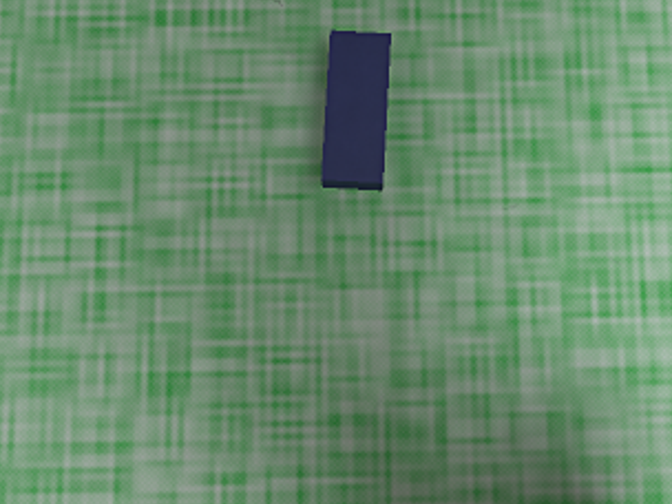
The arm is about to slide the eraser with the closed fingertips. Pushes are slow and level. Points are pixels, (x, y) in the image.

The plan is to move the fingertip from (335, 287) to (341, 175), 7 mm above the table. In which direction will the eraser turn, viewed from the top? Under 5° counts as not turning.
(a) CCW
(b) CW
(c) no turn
c
